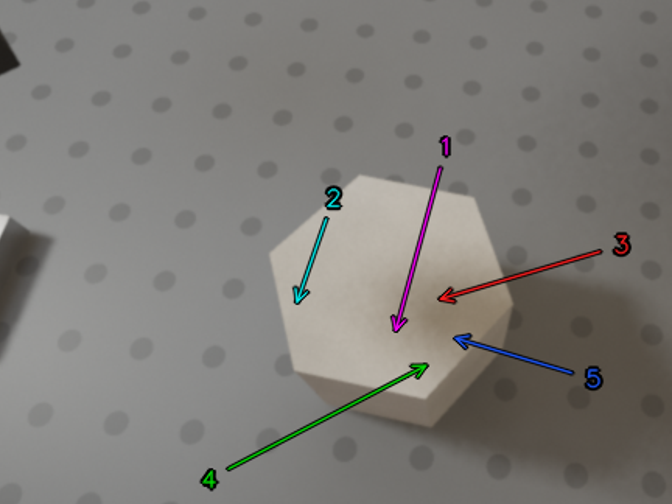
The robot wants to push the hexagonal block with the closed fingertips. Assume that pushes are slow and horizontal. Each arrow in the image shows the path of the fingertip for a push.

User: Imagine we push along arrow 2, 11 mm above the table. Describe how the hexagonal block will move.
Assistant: It slides, and turns counterclockwise by about 25° (seen from above).
